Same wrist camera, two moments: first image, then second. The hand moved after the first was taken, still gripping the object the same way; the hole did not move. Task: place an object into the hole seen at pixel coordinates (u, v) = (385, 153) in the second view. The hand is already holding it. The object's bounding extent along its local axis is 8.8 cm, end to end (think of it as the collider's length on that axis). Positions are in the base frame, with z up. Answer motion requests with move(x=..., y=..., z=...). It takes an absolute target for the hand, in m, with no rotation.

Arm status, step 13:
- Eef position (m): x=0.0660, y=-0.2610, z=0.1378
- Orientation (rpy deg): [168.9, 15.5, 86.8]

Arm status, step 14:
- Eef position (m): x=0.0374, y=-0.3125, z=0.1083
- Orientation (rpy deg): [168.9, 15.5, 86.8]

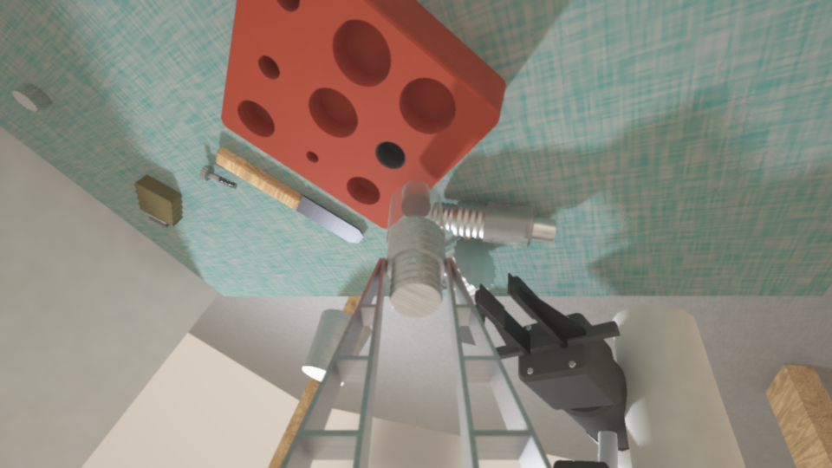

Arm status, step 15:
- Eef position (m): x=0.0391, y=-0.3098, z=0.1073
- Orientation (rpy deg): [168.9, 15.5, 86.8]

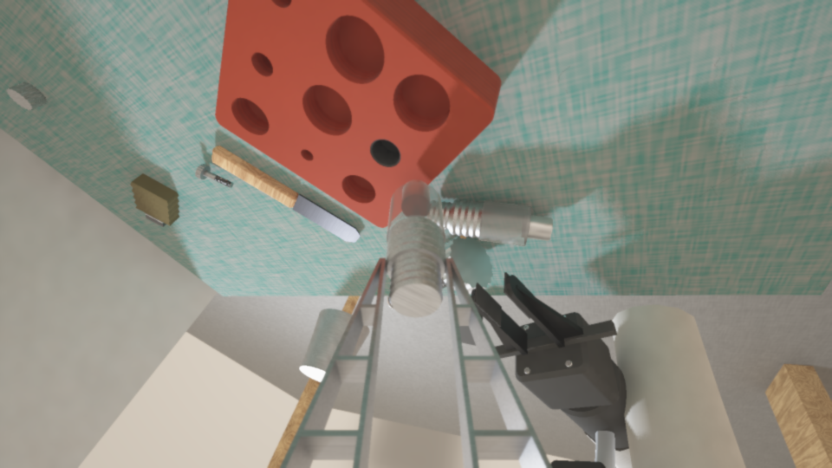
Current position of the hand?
x=0.0391, y=-0.3098, z=0.1073
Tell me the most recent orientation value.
[168.9, 15.5, 86.8]
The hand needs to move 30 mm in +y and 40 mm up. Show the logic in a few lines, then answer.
Now at x=0.0391, y=-0.3098, z=0.1073
Move by x=0.0000, y=0.0300, z=0.0400
x: 0.0391 + 0.0000 = 0.0391
y: -0.3098 + 0.0300 = -0.2798
z: 0.1073 + 0.0400 = 0.1473
=> move(x=0.0391, y=-0.2798, z=0.1473)
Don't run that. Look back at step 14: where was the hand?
x=0.0374, y=-0.3125, z=0.1083
